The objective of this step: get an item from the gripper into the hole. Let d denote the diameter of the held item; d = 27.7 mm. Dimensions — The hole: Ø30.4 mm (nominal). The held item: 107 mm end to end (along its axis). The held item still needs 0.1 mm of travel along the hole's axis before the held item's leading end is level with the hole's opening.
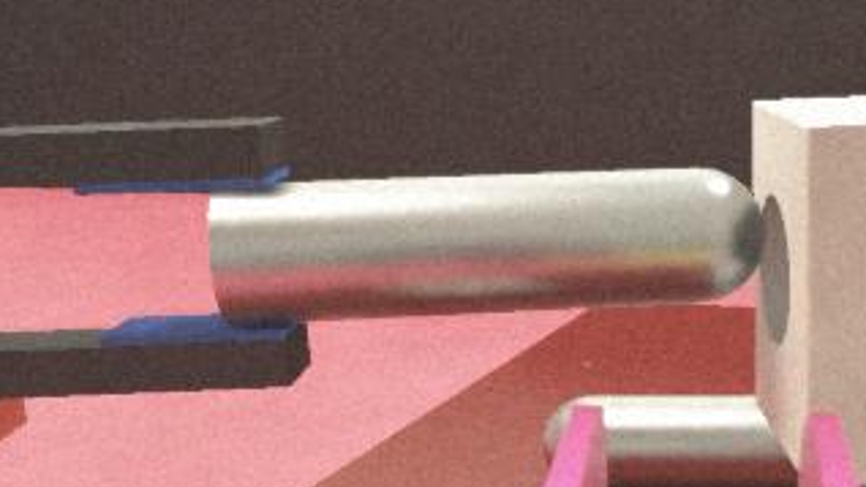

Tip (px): (763, 233)
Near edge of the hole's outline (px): (789, 270)
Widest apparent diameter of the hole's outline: 151 px
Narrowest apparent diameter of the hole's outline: 30 px
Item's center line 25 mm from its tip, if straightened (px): (643, 239)
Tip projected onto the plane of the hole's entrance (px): (764, 233)
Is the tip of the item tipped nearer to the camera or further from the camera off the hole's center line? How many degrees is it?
1 deg nearer
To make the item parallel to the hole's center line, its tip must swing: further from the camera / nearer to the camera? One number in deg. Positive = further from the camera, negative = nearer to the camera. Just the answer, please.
+1
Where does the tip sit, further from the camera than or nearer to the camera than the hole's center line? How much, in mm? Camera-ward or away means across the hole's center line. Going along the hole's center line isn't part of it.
Can't tell exactly from this view: probably between 6 mm further and 18 mm further. I'd look again from closer, or from another side.
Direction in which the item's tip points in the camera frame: [0.99, -0.05, 0.12]
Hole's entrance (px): (773, 269)
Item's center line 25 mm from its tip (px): (642, 238)
